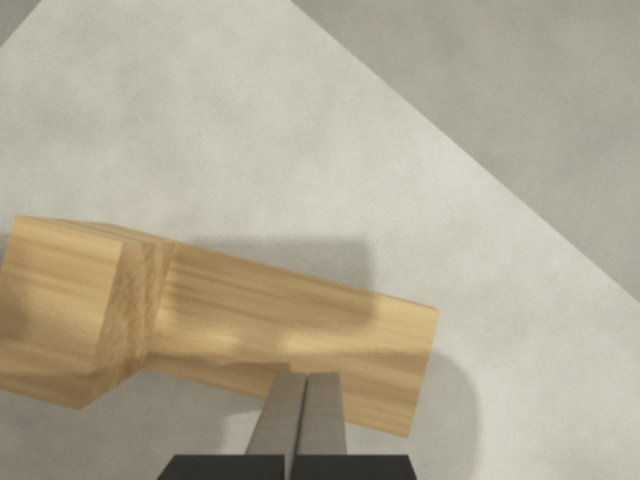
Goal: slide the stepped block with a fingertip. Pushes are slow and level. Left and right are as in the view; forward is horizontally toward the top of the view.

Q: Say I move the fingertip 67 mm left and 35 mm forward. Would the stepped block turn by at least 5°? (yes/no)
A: no
